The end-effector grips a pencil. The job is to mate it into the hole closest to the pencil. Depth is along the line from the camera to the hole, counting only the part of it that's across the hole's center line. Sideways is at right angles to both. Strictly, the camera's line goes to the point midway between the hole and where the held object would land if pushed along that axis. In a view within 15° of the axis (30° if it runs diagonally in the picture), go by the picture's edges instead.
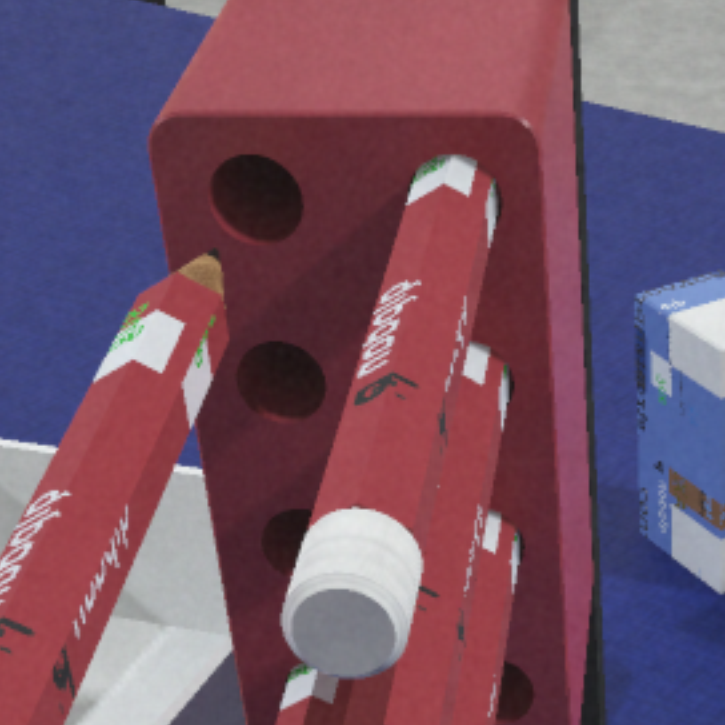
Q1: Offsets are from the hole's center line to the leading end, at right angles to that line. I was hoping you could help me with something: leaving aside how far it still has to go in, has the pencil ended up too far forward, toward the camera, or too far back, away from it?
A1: back
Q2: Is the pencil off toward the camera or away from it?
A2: away
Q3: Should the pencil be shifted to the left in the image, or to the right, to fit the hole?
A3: It should be shifted to the right.
